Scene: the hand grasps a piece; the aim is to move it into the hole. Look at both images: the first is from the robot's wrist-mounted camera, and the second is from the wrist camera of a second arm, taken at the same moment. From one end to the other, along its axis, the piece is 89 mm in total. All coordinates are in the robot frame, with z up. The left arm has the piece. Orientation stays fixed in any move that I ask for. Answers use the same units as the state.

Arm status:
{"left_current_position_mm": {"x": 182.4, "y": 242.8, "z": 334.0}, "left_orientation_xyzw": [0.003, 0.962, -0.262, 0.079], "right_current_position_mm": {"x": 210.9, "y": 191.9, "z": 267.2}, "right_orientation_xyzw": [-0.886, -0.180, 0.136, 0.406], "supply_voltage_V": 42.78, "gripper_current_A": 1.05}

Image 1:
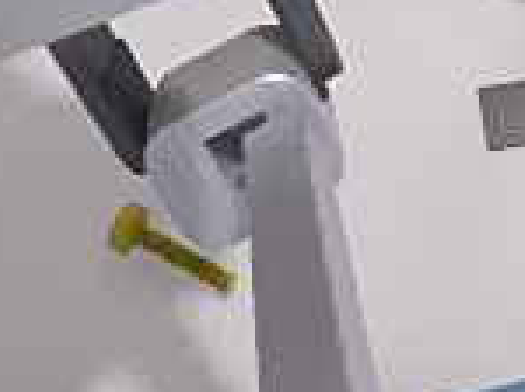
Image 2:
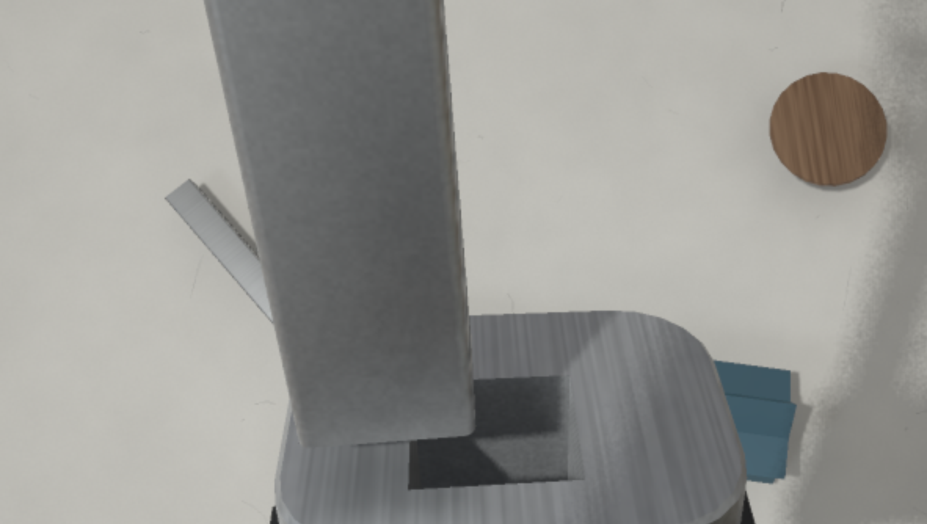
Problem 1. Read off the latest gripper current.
1.05 A
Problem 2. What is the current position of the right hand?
{"x": 210.9, "y": 191.9, "z": 267.2}
